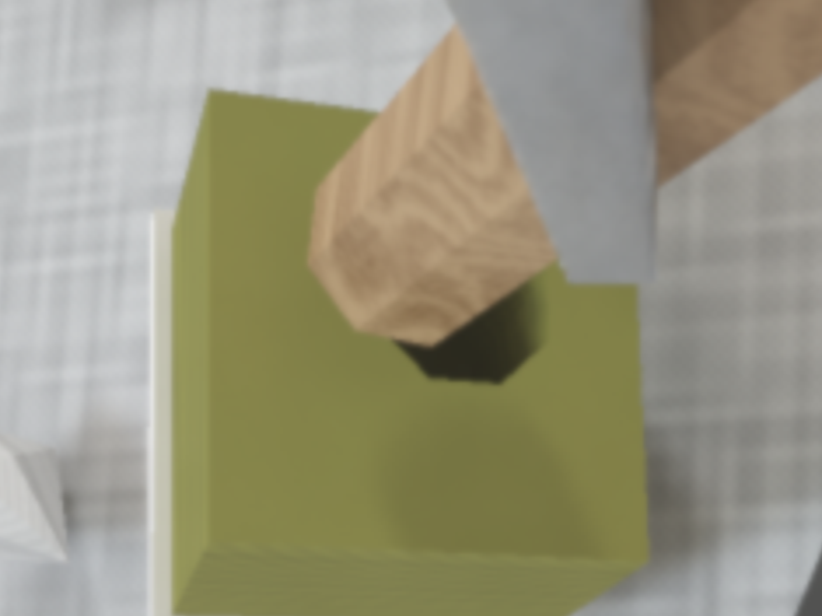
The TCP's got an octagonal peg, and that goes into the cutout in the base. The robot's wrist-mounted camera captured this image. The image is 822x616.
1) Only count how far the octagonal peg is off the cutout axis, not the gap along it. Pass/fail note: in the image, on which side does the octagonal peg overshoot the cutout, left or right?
Left

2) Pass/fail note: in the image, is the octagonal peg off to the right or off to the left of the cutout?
Off to the left

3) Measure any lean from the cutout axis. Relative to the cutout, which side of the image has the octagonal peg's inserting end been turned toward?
Left

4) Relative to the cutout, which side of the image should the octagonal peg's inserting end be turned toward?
Right

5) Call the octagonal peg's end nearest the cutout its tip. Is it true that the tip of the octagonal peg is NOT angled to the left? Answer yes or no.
no

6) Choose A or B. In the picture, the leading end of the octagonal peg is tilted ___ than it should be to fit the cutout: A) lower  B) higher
B

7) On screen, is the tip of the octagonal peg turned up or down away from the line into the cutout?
up
